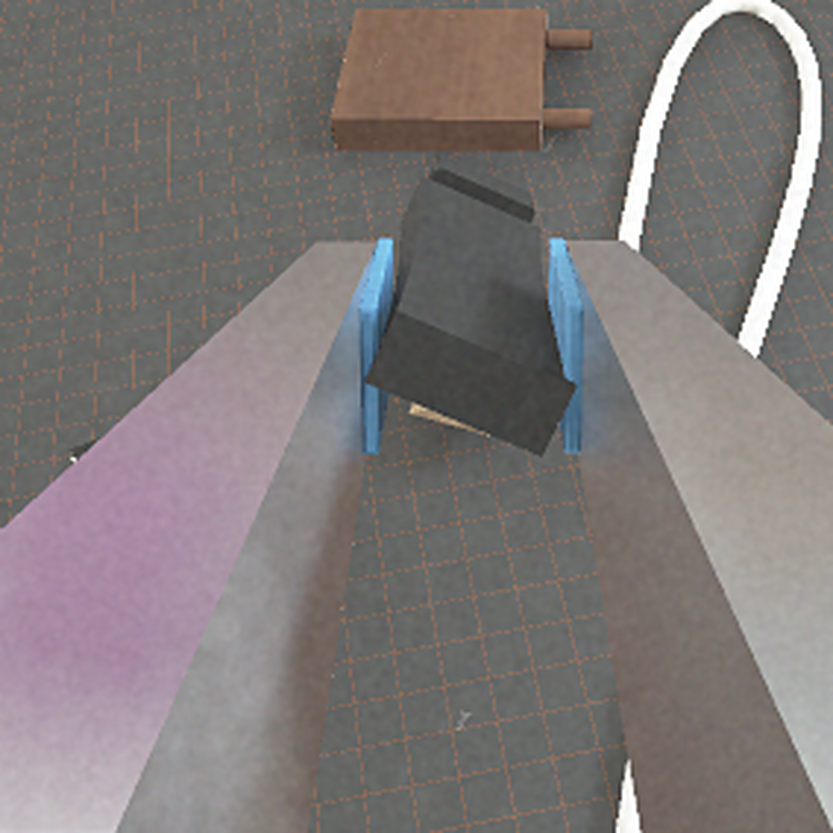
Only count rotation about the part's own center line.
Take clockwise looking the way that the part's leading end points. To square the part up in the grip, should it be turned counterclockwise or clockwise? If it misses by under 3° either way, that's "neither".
counterclockwise

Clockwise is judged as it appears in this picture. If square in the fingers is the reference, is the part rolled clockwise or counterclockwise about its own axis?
clockwise
